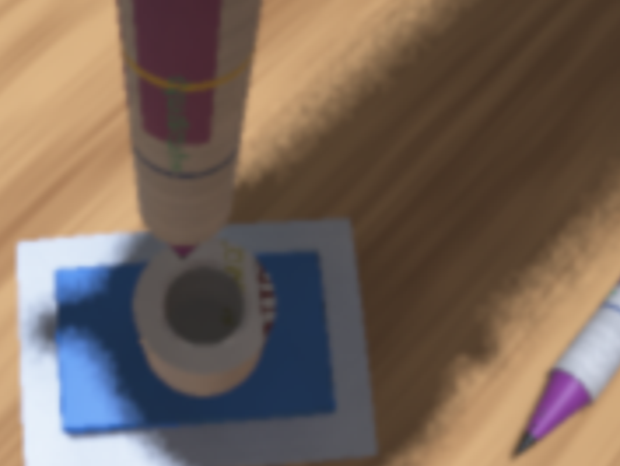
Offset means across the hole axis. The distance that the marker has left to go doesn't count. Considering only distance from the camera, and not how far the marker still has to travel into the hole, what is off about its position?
It is too far from the camera
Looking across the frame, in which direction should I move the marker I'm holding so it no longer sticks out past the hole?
To the right.
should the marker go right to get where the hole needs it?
yes
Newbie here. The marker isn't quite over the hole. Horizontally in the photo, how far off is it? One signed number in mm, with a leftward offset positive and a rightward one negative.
+4.2 mm
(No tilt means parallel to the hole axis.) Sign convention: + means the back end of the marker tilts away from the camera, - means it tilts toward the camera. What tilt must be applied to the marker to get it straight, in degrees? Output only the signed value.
-3
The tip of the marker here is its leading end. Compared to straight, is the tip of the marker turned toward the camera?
Yes
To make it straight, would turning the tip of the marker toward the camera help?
No
